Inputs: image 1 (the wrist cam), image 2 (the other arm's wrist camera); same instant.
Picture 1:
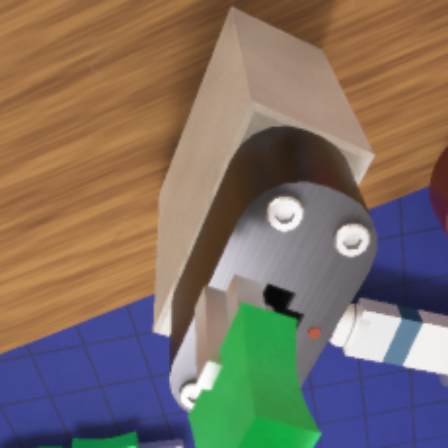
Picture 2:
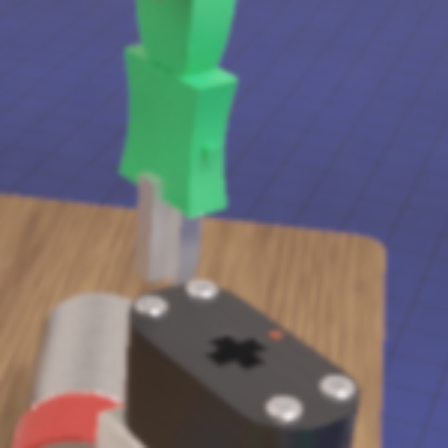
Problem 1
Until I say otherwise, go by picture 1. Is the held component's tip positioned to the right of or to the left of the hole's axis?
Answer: Left
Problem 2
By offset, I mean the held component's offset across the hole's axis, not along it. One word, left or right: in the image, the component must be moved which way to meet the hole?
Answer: right
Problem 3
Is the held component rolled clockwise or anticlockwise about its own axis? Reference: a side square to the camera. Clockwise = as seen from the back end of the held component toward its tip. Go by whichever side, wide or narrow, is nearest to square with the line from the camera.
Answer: Clockwise
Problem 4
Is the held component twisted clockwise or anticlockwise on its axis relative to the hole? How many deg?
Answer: Anticlockwise, 1°
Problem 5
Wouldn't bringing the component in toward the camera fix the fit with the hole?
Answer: No
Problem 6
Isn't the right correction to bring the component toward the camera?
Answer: No
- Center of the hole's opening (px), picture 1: [267, 316]
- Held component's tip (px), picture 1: [233, 306]
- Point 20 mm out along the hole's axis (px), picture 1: [280, 396]
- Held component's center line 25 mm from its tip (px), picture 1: [246, 430]
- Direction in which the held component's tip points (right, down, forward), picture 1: [-0.10, -0.64, 0.76]
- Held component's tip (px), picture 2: [166, 270]
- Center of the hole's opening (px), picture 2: [236, 350]
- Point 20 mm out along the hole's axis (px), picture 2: [248, 241]
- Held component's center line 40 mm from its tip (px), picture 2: [182, 20]
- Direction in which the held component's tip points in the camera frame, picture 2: [-0.04, 0.81, 0.58]
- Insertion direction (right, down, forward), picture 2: [-0.04, 0.81, 0.58]
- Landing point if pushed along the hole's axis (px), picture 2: [161, 345]
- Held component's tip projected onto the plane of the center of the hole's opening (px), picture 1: [228, 255]
